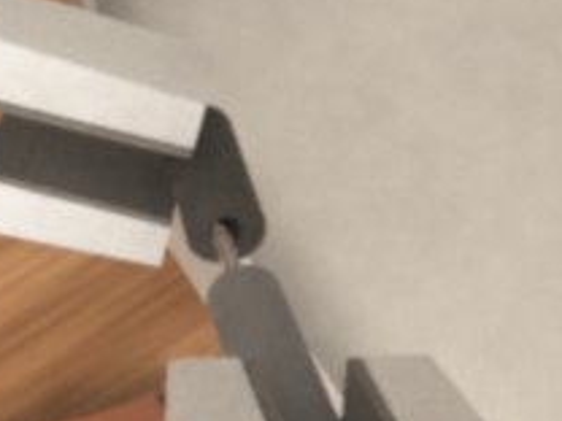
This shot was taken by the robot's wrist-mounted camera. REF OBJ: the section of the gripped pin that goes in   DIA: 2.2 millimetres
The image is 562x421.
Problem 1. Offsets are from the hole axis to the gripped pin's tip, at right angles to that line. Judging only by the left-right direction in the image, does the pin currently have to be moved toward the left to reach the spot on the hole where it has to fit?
No

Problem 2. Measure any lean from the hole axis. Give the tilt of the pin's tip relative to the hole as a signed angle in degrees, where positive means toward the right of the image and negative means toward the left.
-2°

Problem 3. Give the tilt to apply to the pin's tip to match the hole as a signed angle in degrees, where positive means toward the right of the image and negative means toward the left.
+2°

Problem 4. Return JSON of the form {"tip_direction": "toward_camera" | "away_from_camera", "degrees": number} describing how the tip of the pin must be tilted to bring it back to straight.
{"tip_direction": "toward_camera", "degrees": 7}

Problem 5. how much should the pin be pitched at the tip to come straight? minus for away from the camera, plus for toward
+7°

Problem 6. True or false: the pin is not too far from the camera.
True
